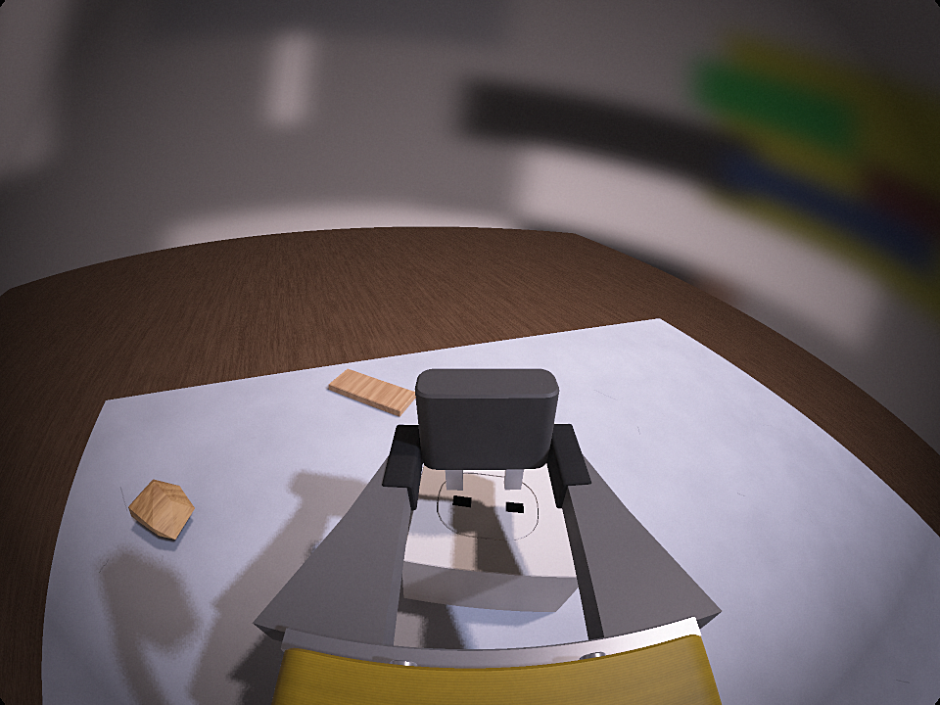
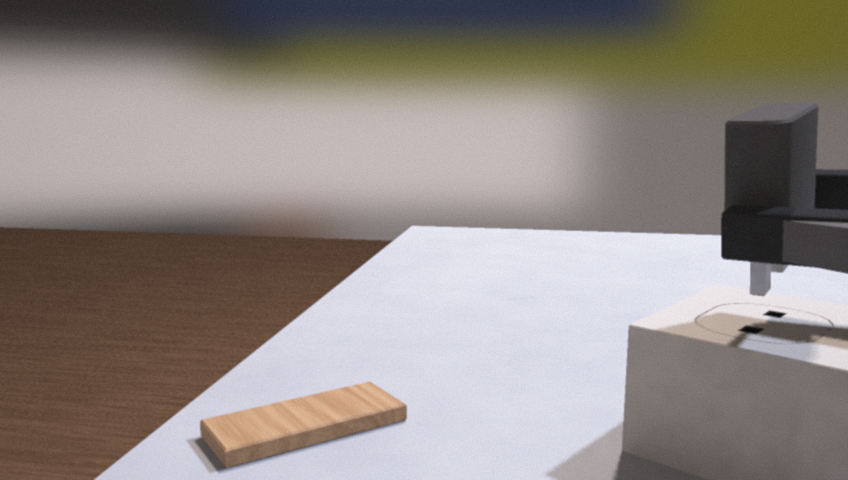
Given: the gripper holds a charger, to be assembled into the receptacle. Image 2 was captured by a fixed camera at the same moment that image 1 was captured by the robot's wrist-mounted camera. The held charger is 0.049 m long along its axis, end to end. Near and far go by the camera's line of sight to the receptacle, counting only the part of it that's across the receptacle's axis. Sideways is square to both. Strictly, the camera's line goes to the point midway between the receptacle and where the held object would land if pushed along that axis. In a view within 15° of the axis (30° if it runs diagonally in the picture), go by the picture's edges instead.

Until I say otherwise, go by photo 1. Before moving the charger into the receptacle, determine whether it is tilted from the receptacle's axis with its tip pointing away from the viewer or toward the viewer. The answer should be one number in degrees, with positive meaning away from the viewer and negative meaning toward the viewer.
0
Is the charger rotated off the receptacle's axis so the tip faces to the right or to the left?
right
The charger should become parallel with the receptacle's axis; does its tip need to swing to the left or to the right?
left
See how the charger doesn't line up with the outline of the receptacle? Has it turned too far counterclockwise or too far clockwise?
counterclockwise
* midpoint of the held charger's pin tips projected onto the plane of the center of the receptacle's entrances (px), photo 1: (478, 507)
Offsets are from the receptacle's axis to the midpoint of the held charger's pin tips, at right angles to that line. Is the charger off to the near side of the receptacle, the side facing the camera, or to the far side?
near
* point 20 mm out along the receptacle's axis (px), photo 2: (769, 255)
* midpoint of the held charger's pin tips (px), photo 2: (769, 281)
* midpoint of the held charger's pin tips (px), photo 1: (483, 487)
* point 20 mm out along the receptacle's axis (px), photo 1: (496, 473)
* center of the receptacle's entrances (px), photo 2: (763, 321)
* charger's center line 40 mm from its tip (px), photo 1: (486, 403)
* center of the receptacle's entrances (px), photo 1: (488, 504)
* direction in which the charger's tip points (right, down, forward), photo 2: [0.09, 0.96, 0.25]
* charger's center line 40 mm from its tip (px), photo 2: (773, 142)
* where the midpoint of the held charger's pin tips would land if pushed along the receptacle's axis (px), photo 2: (765, 325)
